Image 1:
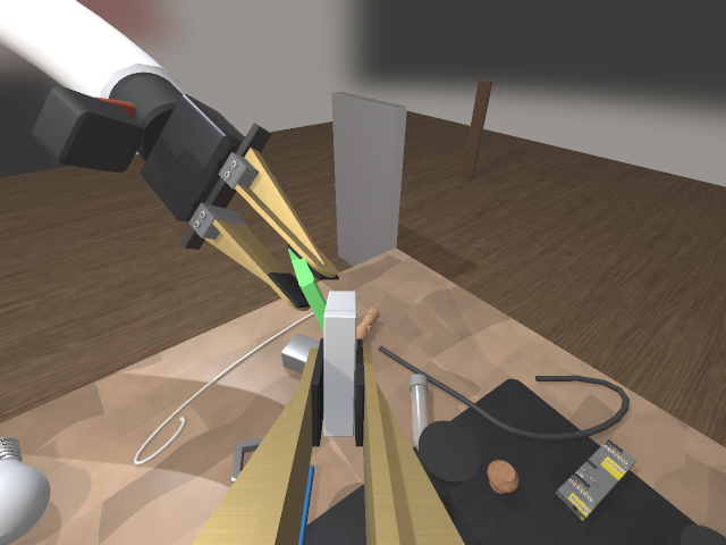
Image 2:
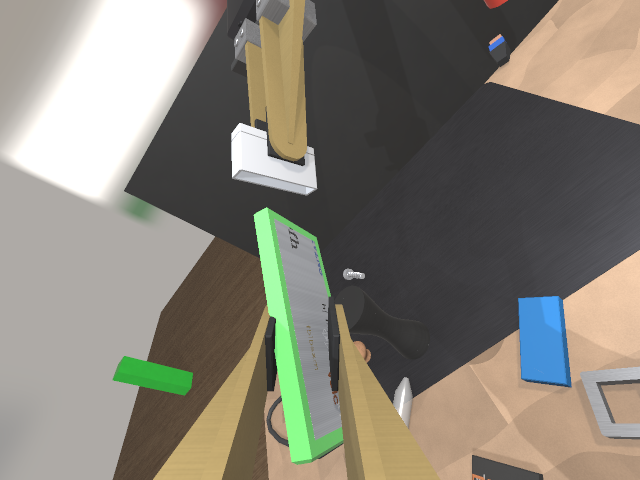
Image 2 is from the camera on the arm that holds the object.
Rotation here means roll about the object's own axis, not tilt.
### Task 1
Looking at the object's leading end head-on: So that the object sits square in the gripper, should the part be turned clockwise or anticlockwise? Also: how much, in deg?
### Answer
Anticlockwise, 30.8 degrees
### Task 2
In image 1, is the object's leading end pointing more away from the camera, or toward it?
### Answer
Toward
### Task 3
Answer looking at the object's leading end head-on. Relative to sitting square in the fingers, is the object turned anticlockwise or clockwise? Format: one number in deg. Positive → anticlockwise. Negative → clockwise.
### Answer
-30.8
